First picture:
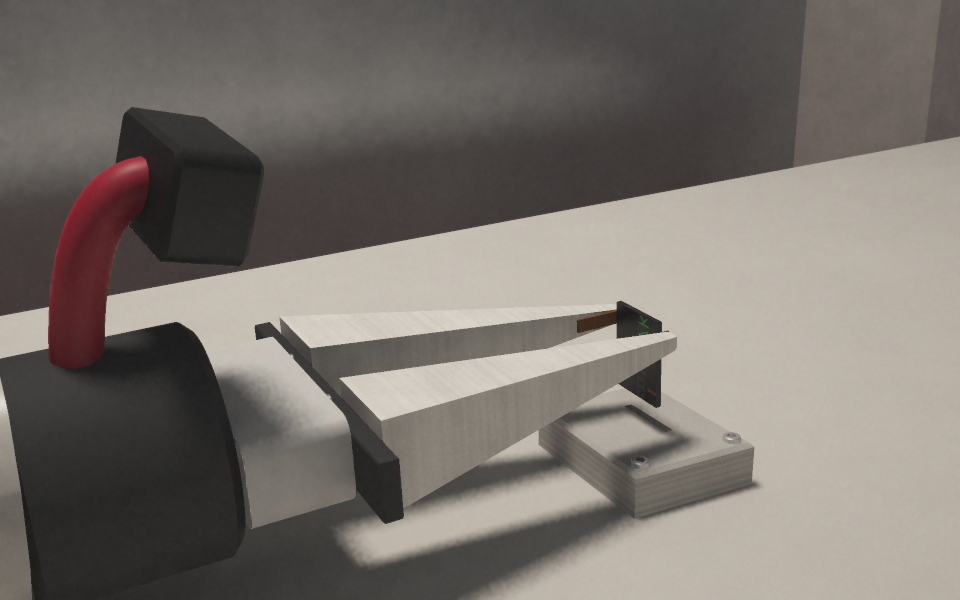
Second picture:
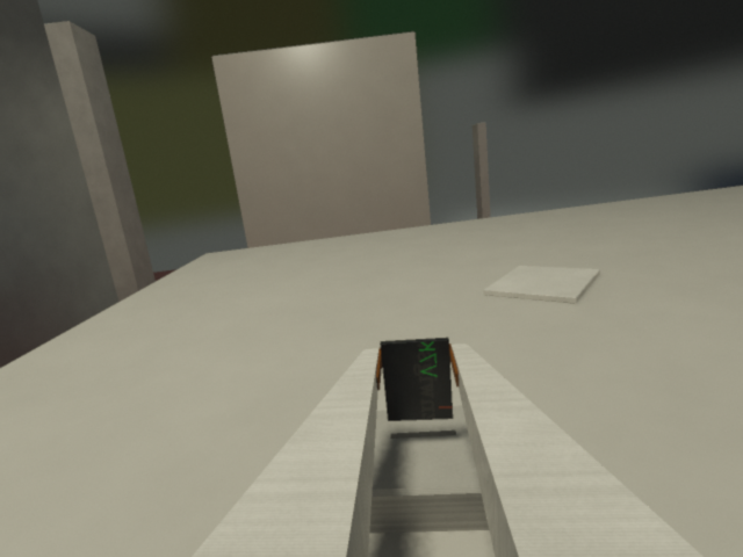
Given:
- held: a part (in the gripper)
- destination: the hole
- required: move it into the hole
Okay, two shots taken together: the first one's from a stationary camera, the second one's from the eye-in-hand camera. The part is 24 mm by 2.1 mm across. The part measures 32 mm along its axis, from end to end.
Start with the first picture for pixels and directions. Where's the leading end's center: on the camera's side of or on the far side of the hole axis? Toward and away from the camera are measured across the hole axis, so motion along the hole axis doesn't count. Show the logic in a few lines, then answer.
The first picture: leading end at (638, 394), hole at (647, 417)
The second picture: leading end at (420, 418), hole at (423, 434)
Let g be the gap along the axis, d the offset away from the first picture's camera, and s the offset to the right in the first picture
s ≈ -3.8 mm
In the first picture it looks 7.9 mm out along the axis: 0.91 g + 0.42 d = 7.9
In the second picture it looks -0.5 mm across the axis (right is positive): -0.8 d + 0.6 s = -0.5
Solving: g = 9.7 mm, d = -2.2 mm
Final answer: Camera's side

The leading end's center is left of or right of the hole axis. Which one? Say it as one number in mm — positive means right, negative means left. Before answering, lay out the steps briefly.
Leading end at (638, 394), hole at (647, 417)
Gap along the axis ≈ 9.7 mm
Pushed straight in, it lands at (637, 419)
Its miss has a component of 10.7 px left
Scale that way ≈ 2.82 px/mm
Offset = 10.7 / 2.82 = 3.8 mm
Final answer: -3.8

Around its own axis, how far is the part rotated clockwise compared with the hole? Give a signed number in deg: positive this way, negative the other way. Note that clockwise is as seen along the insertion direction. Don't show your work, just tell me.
0

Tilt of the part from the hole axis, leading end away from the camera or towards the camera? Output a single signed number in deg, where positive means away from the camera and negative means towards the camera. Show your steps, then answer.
Leading end at (638, 394)
30 mm back along its center line: (638, 316)
If it were straight, that would be at (641, 315)
The difference has a component of 1.3 px towards the camera
At about 0.95 px/mm, that's 1.3 / 0.95 = 1.4 mm
Its top leans asin(1.4 / 30) = 3° that way, so its leading end points away from the camera
Final answer: 3
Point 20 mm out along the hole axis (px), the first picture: (650, 366)
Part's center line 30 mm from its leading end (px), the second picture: (414, 345)
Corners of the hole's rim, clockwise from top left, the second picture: (390, 433), (455, 430), (456, 435), (390, 438)
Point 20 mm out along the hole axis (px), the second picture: (418, 387)
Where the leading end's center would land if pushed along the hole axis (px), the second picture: (422, 441)

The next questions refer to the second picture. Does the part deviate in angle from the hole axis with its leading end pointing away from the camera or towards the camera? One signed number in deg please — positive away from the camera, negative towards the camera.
3

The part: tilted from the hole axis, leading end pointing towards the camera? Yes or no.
No
